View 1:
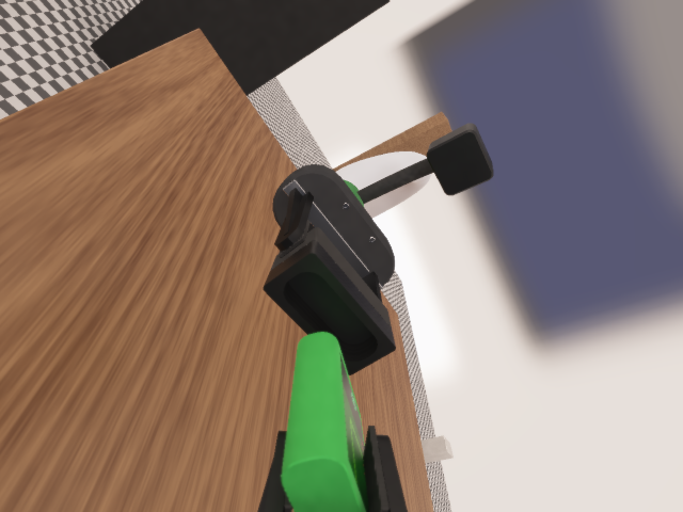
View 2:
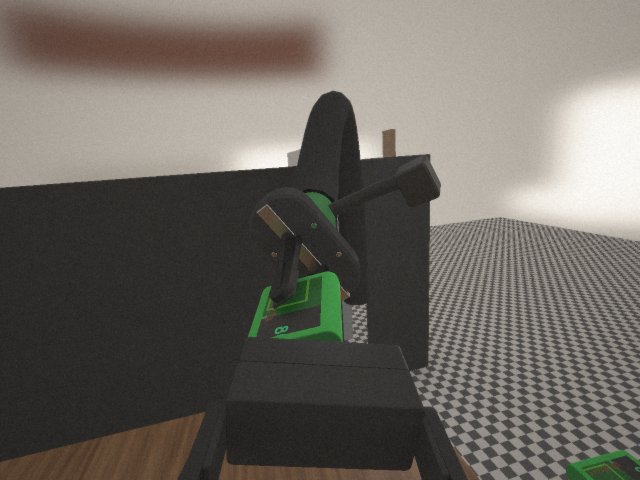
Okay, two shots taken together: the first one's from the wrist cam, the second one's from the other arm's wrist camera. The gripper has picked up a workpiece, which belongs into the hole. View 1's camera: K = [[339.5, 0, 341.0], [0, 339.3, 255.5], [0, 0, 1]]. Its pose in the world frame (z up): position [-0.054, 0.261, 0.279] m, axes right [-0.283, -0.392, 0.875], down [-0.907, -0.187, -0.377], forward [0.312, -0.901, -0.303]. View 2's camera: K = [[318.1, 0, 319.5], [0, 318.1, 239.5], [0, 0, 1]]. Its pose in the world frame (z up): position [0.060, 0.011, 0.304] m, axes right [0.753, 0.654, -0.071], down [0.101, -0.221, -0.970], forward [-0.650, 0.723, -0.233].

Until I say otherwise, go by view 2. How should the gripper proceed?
Swing the workpiece's back end 3 degrees left and 6 degrees away from the camera, pivoting on its leading end. Twist it 23 degrees counterclockwise, as seen from its back end. Move the workpiece 0.015 m right and 0.011 m toward the camera. Then push it straight in.
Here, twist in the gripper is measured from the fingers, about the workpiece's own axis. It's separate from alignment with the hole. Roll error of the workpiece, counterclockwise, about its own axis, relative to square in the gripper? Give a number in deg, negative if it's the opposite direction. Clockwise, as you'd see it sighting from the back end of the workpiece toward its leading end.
21
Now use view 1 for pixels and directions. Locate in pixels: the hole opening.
[332, 319]
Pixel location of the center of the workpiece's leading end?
[330, 384]
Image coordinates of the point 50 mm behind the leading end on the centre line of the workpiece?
[333, 492]
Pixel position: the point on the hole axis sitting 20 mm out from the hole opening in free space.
[331, 346]
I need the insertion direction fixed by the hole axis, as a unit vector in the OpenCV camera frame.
[0.00, -0.42, 0.91]
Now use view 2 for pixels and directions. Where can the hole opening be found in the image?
[321, 369]
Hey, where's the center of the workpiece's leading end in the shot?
[291, 352]
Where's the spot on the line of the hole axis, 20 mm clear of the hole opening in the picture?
[319, 341]
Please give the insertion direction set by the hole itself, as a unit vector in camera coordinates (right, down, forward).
[0.03, 0.34, -0.94]
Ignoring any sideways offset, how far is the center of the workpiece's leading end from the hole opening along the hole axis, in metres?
0.024 m
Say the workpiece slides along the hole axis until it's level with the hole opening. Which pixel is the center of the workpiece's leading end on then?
[288, 387]
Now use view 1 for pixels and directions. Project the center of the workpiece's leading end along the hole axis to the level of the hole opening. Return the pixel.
[331, 349]
